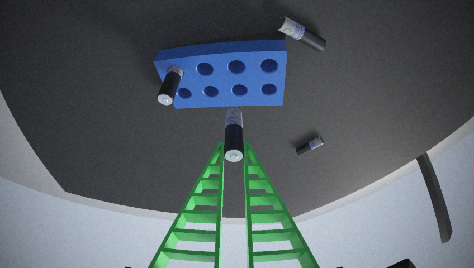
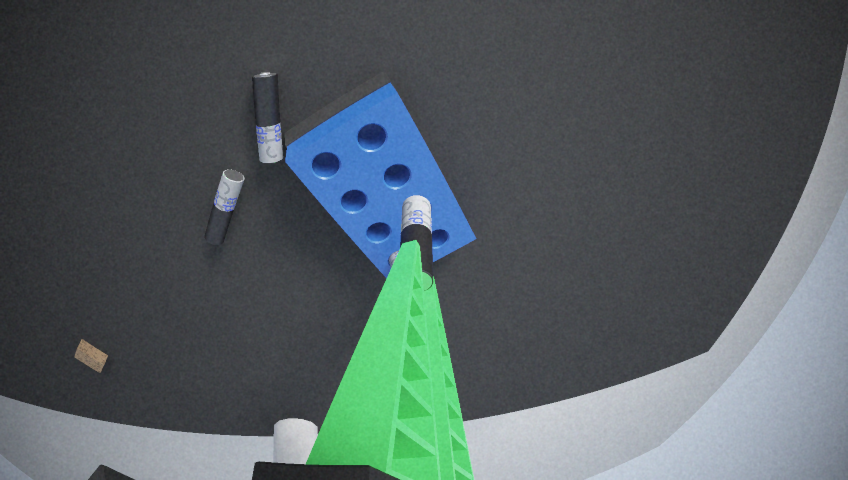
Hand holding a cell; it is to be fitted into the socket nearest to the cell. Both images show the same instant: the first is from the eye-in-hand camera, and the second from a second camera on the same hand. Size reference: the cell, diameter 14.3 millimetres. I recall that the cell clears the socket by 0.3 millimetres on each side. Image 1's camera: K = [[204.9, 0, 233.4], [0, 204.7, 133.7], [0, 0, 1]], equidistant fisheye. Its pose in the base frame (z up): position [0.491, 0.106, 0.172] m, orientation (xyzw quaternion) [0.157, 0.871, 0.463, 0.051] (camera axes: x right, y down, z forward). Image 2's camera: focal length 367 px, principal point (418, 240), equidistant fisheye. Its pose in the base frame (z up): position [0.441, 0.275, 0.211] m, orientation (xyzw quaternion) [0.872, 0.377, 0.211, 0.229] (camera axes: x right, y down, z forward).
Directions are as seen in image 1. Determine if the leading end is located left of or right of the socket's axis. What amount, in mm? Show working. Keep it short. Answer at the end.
Leading end at (233, 114), socket at (239, 90)
Gap along the axis ≈ 27.1 mm
Pushed straight in, it lands at (235, 92)
Its miss has a component of 3.7 px left
Scale that way ≈ 1.03 px/mm
Offset = 3.7 / 1.03 = 3.6 mm
Answer: 3.6 mm left
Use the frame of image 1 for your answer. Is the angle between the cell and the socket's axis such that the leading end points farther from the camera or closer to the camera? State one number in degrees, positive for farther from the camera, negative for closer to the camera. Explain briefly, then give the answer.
Leading end at (233, 114)
50 mm back along its center line: (233, 156)
If it were straight, that would be at (230, 165)
The difference has a component of 7.2 px closer to the camera
At about 0.6 px/mm, that's 7.2 / 0.6 = 12.0 mm
Its tail end leans asin(12.0 / 50) = 14° that way, so its leading end points farther from the camera
Answer: 14
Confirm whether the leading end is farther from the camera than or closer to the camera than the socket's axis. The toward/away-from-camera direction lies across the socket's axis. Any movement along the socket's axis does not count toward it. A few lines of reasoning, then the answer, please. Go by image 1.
Image 1: leading end at (233, 114), socket at (239, 90)
Image 2: leading end at (416, 206), socket at (397, 176)
Let g be the gap along the axis, d the offset away from image 1's camera, and s the offset to the right in image 1
s ≈ -3.6 mm
In image 1 it looks 21.2 mm out along the axis: 0.7 g + 0.72 d + 0.01 s = 21.2
In image 2 it looks 3.4 mm across the axis (right is positive): 1.0 d - 0.01 s = 3.4
Solving: g = 26.9 mm, d = 3.4 mm
Answer: Farther
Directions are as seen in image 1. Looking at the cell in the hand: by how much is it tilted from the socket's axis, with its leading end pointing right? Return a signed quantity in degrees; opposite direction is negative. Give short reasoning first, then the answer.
Leading end at (233, 114)
50 mm back along its center line: (233, 156)
If it were straight, that would be at (230, 165)
The difference has a component of 3.3 px right
At about 1.36 px/mm, that's 3.3 / 1.36 = 2.4 mm
Its tail end leans asin(2.4 / 50) = 3° that way, so its leading end points left
Answer: -3
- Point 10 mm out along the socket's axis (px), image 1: (238, 98)
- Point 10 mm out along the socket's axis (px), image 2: (401, 186)
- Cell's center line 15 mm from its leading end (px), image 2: (416, 225)
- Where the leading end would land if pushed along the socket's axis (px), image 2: (404, 179)
